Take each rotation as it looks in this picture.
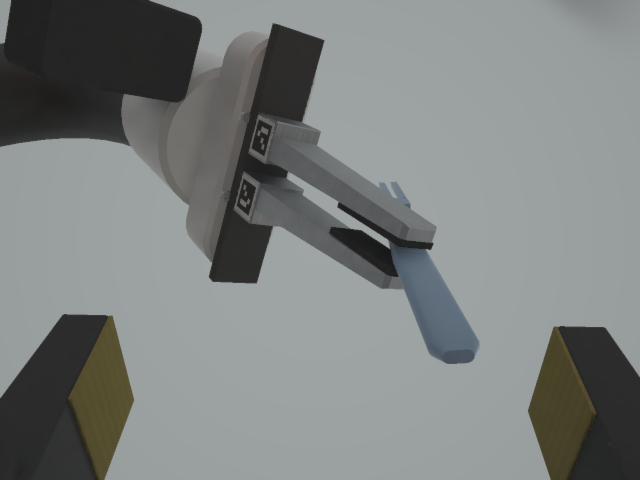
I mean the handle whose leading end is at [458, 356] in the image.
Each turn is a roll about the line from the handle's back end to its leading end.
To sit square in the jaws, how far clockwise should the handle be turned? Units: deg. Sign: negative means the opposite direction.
19.4
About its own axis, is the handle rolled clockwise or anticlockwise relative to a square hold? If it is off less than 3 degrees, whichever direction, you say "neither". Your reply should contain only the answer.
Anticlockwise
